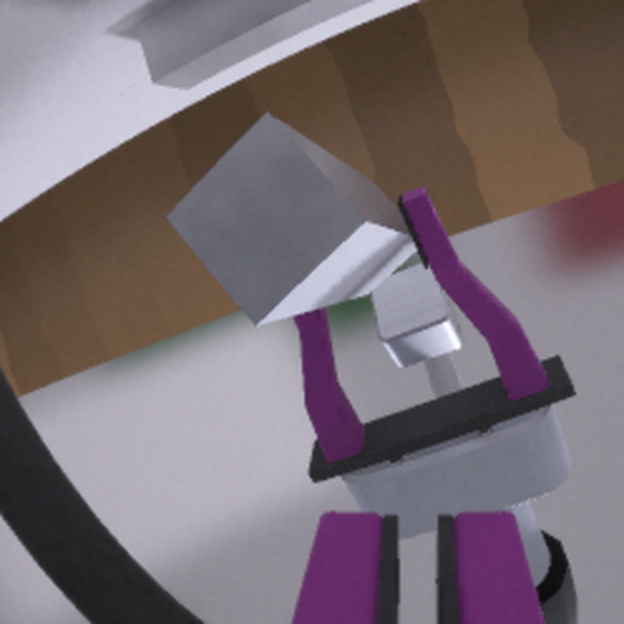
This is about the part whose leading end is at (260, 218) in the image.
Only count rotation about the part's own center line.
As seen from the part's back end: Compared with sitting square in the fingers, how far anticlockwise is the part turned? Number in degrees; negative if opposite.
-20.9

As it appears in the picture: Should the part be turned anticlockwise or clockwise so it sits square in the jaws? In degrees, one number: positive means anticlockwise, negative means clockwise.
-20.9
